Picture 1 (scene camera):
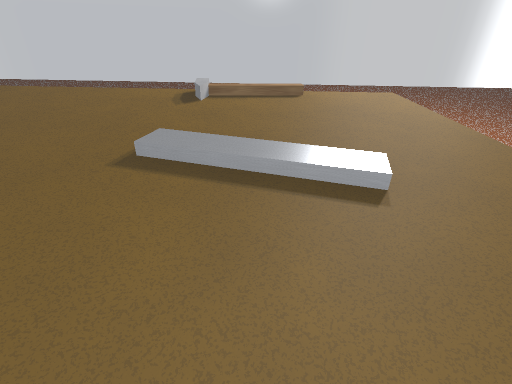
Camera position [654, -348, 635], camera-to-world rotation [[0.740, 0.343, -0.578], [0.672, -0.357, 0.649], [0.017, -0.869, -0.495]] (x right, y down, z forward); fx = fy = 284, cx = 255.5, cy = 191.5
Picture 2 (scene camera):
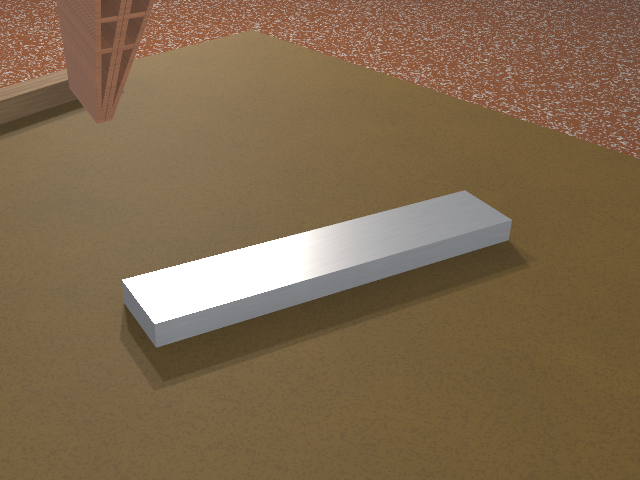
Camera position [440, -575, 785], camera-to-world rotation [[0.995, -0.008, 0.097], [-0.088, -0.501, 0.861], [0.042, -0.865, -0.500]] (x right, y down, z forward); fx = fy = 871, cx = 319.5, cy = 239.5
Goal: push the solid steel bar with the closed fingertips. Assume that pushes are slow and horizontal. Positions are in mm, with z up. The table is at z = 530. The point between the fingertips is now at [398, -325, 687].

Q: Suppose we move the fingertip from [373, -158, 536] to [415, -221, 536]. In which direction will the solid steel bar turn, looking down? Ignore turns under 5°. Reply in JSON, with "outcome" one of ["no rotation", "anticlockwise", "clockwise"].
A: {"outcome": "anticlockwise"}
